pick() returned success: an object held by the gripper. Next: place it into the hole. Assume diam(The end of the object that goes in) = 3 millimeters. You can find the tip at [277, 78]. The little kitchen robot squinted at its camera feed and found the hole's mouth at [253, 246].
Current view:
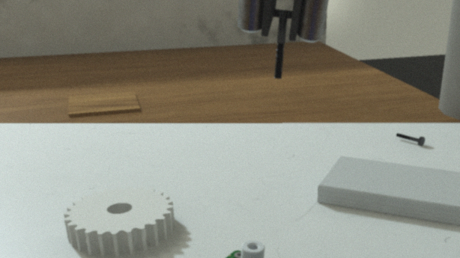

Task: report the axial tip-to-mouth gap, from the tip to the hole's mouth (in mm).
71 mm
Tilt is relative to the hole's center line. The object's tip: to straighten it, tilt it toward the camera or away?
Away, by 9°.
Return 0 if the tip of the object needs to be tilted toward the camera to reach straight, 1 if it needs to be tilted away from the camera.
1
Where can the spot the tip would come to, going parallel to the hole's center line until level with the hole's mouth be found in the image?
[264, 245]
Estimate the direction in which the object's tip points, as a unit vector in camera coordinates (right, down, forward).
[-0.10, 0.93, 0.35]
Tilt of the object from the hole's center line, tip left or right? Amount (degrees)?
Left, 1 deg
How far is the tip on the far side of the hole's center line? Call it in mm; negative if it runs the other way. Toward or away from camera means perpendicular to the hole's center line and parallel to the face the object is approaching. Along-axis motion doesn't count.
1
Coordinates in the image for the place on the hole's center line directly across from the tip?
[264, 78]
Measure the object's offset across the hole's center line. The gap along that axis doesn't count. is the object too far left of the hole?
no
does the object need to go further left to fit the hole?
yes
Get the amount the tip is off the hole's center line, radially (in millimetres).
5 mm
